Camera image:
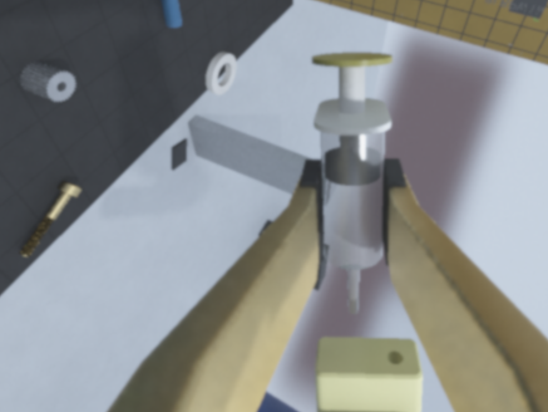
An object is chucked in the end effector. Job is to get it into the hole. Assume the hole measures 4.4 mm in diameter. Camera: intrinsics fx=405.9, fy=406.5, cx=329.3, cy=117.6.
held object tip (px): (353, 310)
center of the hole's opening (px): (395, 357)
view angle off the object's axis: 50 deg
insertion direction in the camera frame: [0.03, 0.97, 0.26]
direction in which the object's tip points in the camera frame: [0.02, 0.97, 0.25]
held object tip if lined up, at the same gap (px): (395, 354)
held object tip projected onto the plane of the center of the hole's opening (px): (353, 313)
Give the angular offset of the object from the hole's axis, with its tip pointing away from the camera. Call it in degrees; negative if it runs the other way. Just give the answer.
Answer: 0
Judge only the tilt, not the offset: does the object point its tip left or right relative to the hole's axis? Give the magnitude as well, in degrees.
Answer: 0 deg
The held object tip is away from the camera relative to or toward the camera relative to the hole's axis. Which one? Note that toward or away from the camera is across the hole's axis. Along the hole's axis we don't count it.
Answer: away
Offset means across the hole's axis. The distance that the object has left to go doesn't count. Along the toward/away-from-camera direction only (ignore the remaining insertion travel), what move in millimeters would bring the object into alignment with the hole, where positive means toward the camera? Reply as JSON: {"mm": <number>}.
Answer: {"mm": 15.9}
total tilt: 0 deg
